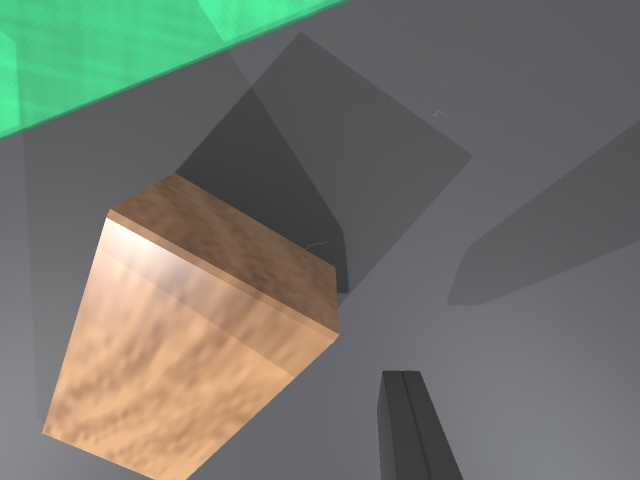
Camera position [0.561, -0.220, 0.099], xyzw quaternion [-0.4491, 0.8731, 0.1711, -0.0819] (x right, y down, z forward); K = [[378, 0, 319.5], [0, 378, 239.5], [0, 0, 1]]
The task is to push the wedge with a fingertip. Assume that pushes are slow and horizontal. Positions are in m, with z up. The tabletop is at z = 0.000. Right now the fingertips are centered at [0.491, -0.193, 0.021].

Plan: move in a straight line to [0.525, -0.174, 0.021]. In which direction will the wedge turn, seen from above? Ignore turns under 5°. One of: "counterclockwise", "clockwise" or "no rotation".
counterclockwise

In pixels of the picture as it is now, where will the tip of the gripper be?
[260, 330]

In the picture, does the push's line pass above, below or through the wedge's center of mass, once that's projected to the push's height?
Above it
